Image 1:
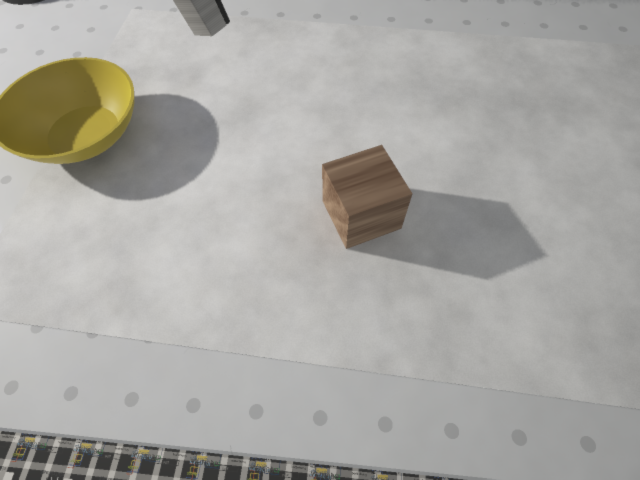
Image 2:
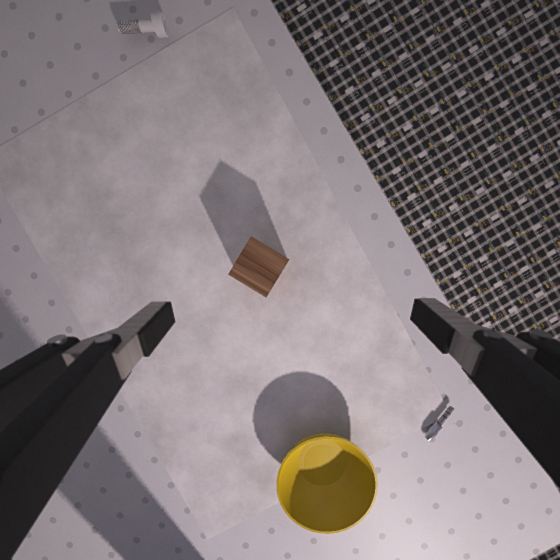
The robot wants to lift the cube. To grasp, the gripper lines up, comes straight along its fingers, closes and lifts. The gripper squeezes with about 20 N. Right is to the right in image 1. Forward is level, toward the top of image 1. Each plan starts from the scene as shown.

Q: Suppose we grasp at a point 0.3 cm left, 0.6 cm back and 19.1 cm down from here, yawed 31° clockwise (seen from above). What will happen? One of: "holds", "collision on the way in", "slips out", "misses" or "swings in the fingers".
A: collision on the way in

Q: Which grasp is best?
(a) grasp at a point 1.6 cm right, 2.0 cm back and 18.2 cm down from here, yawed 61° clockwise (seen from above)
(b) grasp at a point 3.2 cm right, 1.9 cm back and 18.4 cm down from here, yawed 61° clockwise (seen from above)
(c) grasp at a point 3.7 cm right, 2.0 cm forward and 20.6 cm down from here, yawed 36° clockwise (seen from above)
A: (c)

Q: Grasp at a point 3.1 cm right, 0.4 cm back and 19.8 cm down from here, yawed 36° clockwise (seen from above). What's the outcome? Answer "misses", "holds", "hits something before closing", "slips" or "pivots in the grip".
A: holds

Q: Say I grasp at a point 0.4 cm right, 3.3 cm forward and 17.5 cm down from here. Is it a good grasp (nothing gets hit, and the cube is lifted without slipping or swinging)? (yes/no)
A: no

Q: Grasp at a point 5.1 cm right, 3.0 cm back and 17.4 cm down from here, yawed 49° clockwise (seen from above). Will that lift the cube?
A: No.

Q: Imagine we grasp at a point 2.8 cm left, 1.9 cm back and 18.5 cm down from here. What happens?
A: A finger hits the cube on the way in.

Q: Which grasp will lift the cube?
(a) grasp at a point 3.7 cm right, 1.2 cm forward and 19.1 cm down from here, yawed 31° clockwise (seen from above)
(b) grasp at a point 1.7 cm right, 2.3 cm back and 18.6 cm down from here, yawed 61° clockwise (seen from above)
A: (a)
